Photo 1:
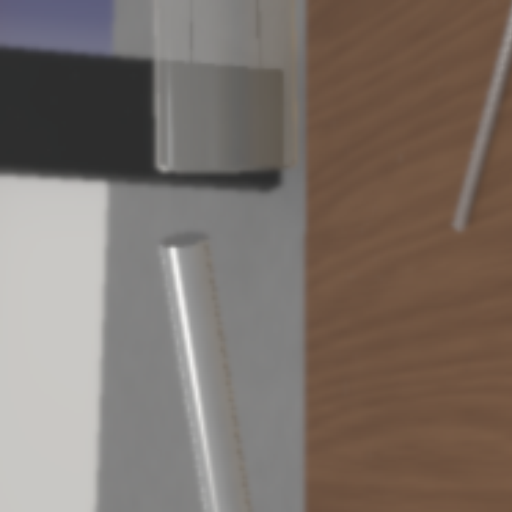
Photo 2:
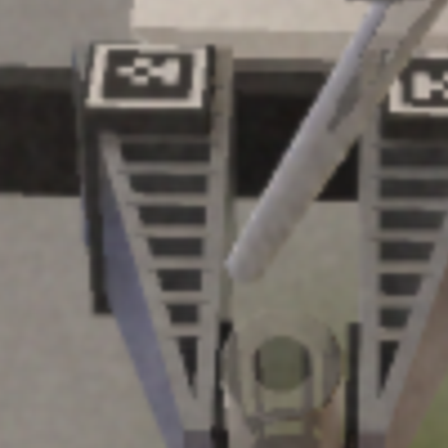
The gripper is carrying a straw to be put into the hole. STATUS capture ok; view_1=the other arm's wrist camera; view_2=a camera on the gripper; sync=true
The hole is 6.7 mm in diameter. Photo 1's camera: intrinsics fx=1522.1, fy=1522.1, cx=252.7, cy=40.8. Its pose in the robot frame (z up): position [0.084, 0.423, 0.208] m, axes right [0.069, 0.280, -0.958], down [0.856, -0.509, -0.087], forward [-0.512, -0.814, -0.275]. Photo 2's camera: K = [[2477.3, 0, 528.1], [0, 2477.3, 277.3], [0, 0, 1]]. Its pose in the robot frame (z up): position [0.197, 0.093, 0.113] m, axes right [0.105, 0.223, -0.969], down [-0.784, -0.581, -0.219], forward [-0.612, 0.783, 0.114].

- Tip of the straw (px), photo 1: [183, 239]
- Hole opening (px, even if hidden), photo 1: [227, 168]
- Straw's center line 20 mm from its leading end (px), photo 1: [217, 442]
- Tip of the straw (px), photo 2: [246, 264]
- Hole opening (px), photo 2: [282, 363]
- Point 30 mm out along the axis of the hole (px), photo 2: [278, 257]
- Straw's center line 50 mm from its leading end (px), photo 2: [301, 175]
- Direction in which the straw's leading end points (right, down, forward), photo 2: [-0.21, 0.16, 0.97]
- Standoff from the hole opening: 6 mm
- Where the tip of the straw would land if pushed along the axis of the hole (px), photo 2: [247, 285]
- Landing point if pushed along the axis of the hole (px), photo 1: [182, 174]

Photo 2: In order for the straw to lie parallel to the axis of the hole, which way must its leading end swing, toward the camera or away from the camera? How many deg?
Toward, 14°

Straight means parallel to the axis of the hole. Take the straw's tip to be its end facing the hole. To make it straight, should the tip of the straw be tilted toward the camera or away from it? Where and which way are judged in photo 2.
The tip should be tilted 14° toward the camera.

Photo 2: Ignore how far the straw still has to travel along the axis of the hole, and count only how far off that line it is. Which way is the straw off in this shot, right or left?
It's off to the left.

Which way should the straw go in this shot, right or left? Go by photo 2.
It should go right.

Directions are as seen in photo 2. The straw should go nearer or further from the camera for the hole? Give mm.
Nearer, 10 mm.

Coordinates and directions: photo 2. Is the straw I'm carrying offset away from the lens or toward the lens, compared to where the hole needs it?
It's offset away from the lens.

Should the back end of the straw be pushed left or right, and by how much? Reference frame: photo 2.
Left, 7°

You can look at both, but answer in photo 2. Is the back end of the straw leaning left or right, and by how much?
Right, 7°
